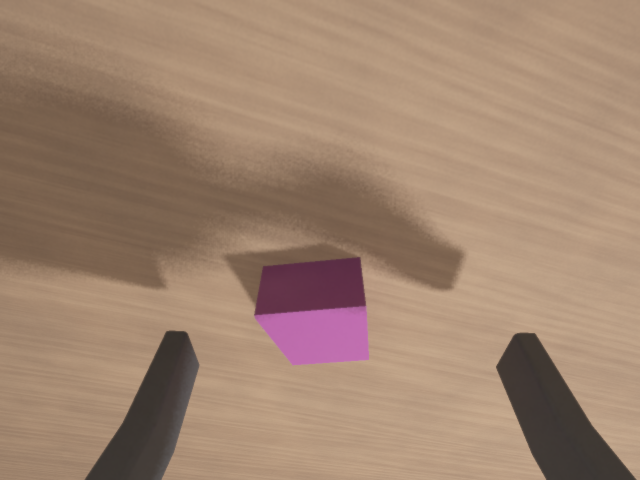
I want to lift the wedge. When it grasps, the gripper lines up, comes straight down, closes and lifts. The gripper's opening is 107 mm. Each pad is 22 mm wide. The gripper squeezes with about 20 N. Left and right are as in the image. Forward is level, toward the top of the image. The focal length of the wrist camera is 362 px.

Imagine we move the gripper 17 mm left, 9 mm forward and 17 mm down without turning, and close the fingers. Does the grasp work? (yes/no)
yes

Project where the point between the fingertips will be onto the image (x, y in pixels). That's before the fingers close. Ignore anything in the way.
(301, 294)

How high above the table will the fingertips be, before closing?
14 mm

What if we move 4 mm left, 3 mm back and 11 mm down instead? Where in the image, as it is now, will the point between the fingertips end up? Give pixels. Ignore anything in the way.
(335, 329)

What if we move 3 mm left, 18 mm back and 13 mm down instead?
(338, 349)

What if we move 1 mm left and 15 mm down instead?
(343, 315)

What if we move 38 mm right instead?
(459, 351)

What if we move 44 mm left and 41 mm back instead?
(238, 407)

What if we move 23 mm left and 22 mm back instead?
(285, 383)
